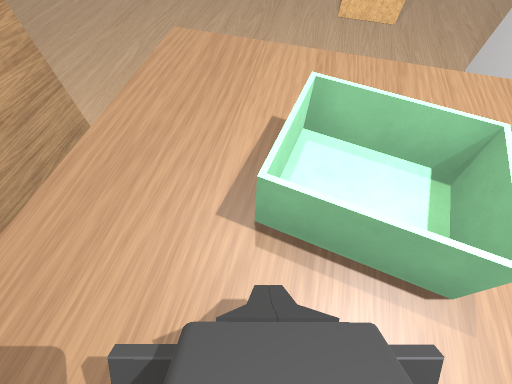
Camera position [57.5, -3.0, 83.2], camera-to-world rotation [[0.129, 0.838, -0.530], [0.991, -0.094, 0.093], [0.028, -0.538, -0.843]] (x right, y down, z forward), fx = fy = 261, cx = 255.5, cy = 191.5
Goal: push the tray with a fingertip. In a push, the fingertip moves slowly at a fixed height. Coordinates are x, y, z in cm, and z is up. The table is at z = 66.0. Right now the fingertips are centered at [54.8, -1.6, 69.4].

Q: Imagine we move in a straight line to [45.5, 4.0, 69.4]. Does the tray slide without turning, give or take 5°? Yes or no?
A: No

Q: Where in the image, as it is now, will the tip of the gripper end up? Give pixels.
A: [325, 146]

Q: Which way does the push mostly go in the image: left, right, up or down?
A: up

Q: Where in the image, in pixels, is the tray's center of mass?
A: [371, 181]

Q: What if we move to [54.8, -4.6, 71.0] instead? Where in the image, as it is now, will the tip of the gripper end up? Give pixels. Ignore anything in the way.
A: [202, 292]

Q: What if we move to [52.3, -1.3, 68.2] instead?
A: [265, 251]

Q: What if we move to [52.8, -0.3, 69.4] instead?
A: [285, 250]

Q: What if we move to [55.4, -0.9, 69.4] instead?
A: [283, 303]

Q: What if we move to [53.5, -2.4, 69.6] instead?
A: [250, 267]

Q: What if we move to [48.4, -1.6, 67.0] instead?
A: [251, 204]

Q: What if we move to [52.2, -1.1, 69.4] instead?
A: [268, 242]

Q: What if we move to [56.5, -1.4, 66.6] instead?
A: [272, 333]
